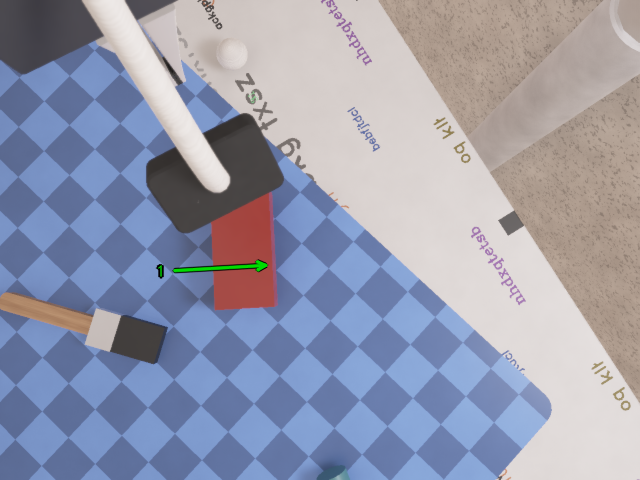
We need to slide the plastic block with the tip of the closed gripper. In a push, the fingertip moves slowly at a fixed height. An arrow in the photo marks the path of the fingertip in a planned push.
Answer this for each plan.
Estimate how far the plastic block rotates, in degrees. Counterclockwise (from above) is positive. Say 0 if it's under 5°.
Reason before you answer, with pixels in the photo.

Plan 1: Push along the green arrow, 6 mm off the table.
Center of mass: (244, 249)
Path: (174, 270) to (265, 265)
Looking along the push, its line passes 16 mm right of the center of mass.
Pushing on the right turns it counterclockwise.
Answer: 44
